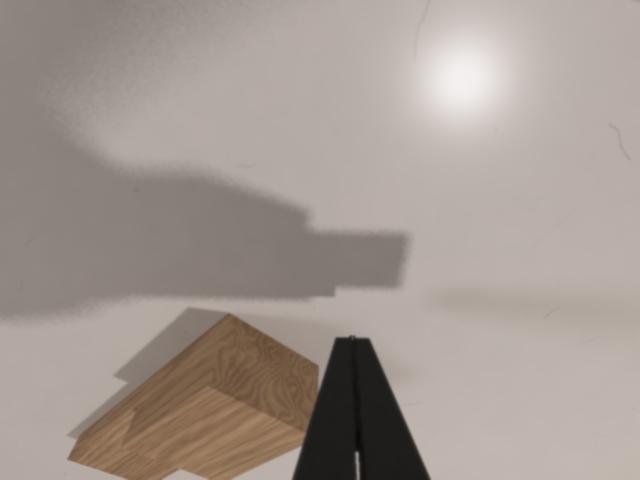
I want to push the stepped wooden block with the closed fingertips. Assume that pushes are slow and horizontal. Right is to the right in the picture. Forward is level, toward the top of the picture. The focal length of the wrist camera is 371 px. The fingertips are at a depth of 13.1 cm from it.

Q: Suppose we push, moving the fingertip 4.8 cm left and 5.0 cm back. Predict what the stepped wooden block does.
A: It slides along with almost no turn.

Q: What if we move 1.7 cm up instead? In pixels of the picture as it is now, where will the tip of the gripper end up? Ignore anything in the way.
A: (353, 390)
